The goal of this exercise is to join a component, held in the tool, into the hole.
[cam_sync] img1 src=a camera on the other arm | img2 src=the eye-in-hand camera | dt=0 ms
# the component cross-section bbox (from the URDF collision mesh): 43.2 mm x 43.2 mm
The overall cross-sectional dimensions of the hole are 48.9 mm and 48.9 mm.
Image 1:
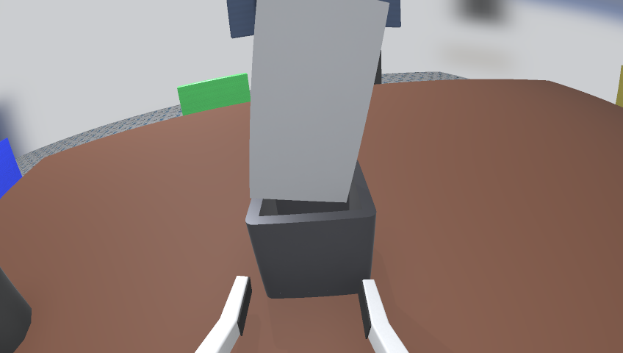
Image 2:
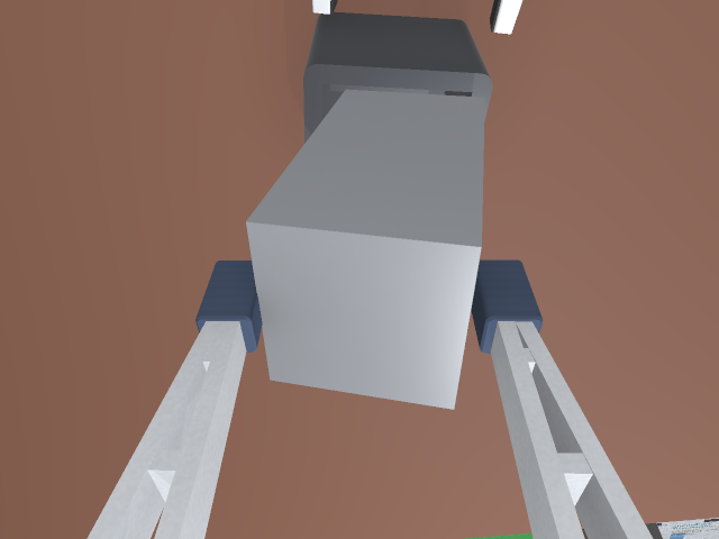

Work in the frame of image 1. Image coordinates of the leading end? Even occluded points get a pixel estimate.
[297, 173]
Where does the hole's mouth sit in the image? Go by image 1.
[309, 186]
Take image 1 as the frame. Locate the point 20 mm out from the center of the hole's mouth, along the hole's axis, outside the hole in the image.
[306, 152]
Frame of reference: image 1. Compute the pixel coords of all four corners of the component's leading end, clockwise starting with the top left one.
[257, 149], [332, 154], [346, 202], [249, 198]
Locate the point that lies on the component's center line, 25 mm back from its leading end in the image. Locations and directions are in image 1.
[302, 127]
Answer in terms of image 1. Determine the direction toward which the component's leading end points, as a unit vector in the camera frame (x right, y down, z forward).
[-0.12, 0.82, 0.56]
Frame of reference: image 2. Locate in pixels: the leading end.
[409, 158]
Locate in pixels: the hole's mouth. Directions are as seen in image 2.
[390, 155]
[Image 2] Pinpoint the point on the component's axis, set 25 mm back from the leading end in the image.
[399, 192]
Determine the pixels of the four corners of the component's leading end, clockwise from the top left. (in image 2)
[345, 89], [485, 97], [467, 221], [347, 209]
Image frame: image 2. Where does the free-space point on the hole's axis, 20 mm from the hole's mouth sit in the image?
[392, 185]
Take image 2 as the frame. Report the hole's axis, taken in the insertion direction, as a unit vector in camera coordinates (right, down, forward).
[0.02, -0.68, 0.74]
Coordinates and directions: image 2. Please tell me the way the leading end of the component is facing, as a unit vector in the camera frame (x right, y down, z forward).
[0.21, -0.58, 0.79]
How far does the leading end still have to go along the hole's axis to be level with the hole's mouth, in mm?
11.3 mm
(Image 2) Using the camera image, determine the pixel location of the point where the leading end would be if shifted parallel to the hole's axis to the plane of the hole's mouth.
[407, 142]
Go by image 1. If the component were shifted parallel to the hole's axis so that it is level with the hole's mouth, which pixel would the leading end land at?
[299, 192]
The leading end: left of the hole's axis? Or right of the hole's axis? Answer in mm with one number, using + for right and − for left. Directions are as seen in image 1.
-5.9
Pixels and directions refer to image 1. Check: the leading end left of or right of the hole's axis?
Left
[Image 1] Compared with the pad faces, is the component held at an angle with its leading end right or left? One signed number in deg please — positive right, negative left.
-11
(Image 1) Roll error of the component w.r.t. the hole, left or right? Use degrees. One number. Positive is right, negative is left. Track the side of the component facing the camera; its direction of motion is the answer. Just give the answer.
4
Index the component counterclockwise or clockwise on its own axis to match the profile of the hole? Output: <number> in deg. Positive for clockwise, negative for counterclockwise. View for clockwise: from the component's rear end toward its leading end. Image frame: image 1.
4
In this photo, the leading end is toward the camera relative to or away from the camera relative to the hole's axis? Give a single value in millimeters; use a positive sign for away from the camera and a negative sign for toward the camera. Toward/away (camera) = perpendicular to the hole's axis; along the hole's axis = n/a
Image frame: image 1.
-5.0
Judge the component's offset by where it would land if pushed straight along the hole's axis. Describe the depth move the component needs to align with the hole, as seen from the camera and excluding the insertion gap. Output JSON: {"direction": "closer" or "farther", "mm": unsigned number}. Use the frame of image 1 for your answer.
{"direction": "farther", "mm": 5.0}
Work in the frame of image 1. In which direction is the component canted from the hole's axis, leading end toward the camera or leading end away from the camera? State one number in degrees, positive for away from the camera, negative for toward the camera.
6
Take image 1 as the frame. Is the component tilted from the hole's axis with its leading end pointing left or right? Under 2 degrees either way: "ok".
Left
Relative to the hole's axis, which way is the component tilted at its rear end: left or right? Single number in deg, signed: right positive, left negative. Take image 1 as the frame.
11
